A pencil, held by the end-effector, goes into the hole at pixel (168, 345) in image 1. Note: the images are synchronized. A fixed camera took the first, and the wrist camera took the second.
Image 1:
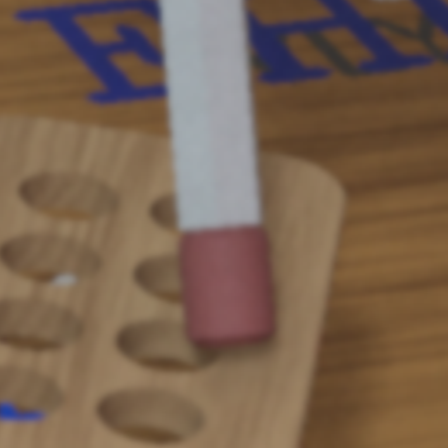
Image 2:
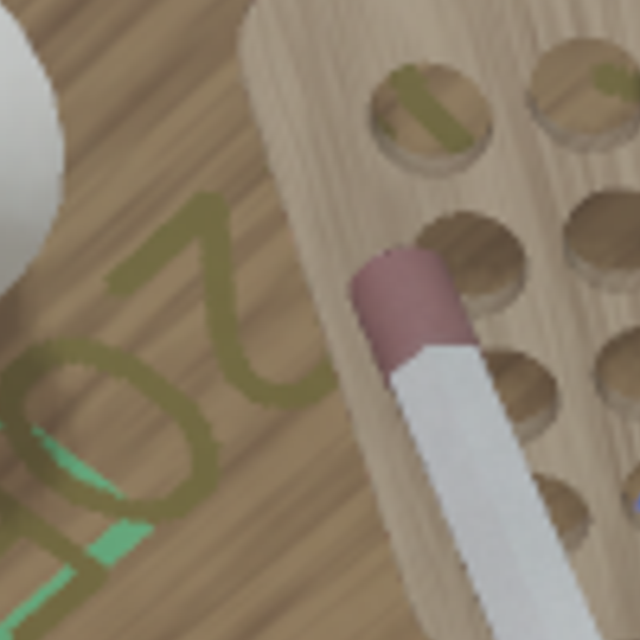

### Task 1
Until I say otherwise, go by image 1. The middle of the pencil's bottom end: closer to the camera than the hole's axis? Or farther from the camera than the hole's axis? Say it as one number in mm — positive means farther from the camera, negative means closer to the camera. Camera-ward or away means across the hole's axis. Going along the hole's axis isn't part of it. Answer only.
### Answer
-1.5
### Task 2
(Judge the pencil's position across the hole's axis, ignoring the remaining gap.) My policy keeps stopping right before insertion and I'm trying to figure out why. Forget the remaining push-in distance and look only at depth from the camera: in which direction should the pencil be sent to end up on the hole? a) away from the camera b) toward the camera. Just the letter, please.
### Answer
a
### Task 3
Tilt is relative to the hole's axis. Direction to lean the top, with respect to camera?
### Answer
Toward the camera.
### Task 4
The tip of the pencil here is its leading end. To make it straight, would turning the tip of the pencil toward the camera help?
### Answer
No
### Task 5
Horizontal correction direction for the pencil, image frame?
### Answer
left
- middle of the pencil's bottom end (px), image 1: (232, 345)
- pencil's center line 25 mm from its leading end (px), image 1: (210, 83)
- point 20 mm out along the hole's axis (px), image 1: (193, 162)
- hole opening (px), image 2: (469, 266)
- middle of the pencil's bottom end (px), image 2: (395, 274)
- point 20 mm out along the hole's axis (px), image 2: (463, 379)
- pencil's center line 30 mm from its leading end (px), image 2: (511, 553)
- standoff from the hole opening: 1.9 mm
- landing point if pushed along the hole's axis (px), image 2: (396, 264)
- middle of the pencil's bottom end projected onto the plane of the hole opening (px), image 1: (229, 362)
